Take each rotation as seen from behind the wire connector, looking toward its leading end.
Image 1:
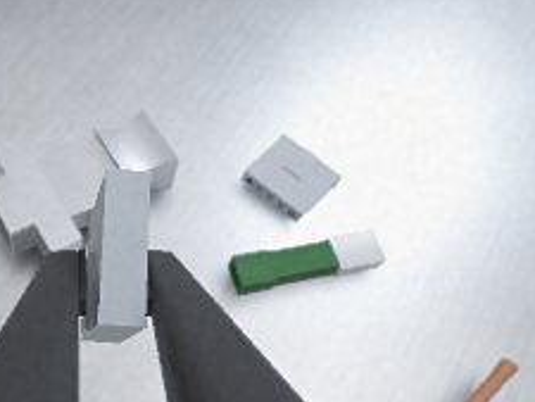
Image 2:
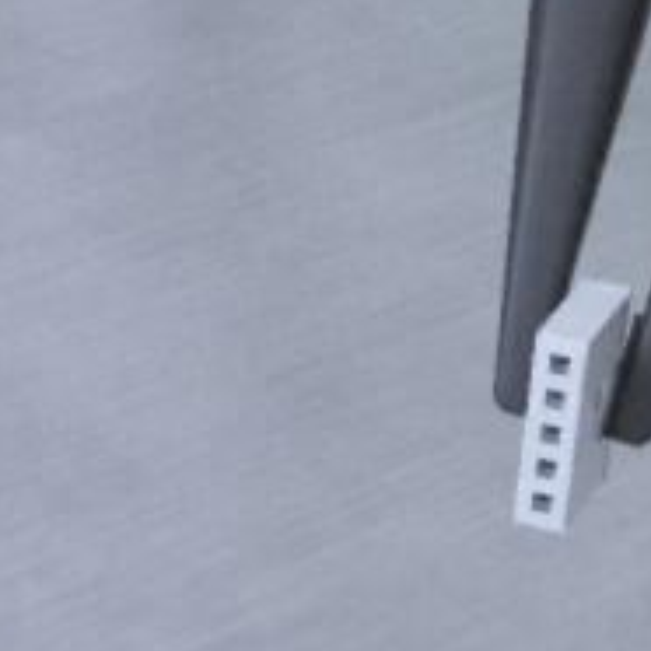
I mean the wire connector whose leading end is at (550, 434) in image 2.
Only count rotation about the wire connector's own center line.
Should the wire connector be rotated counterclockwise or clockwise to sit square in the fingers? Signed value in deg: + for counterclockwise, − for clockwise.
4
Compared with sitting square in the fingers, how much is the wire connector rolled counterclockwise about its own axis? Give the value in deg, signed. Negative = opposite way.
-4
